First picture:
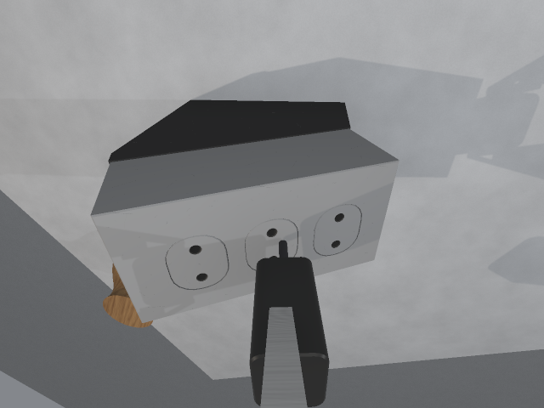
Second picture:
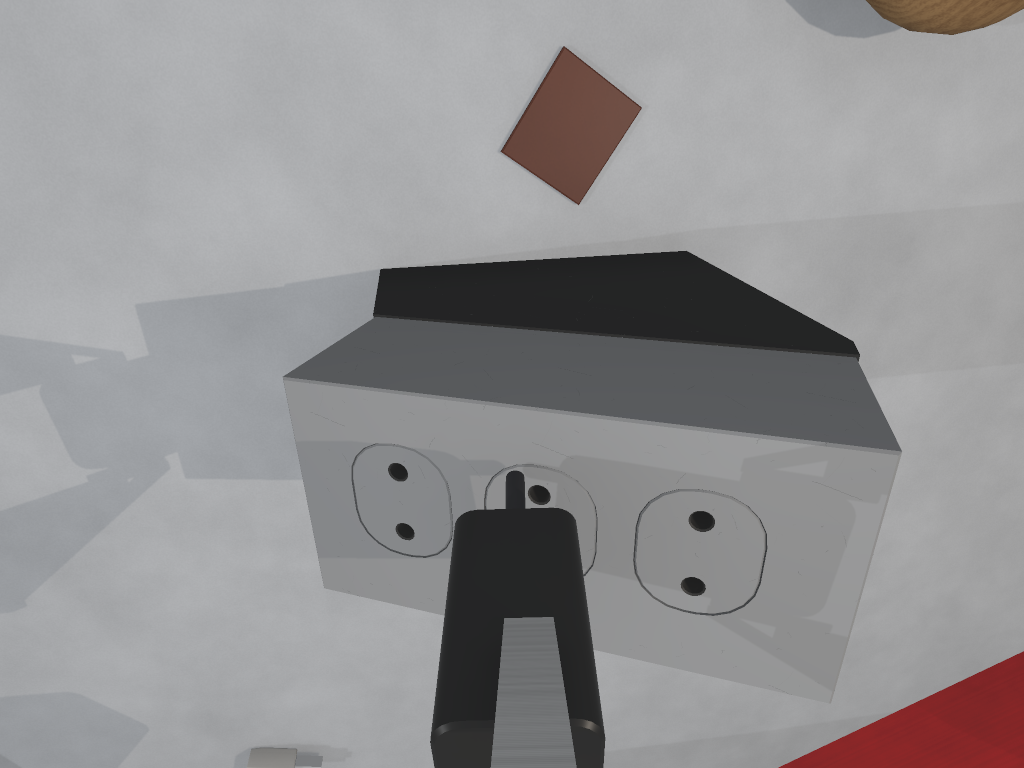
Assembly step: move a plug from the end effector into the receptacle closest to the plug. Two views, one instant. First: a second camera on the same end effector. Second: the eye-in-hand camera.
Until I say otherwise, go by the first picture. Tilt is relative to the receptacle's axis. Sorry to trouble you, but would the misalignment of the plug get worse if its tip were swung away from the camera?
Yes
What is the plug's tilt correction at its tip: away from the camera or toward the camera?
The tip needs 10° toward the camera.
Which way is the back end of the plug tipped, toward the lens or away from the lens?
Toward the lens
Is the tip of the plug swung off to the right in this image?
Yes.
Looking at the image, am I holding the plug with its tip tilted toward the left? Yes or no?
No
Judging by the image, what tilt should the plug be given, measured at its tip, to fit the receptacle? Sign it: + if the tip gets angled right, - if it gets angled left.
-15°
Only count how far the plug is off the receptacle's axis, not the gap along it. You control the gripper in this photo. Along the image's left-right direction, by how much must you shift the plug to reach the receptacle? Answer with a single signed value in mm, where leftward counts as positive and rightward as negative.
+3 mm
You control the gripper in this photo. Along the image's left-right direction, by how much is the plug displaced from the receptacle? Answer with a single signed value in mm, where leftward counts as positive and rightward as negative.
-3 mm
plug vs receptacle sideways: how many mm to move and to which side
3 mm, left
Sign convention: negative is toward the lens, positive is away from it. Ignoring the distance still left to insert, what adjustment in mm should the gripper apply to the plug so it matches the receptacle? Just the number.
-8
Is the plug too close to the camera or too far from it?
Too far
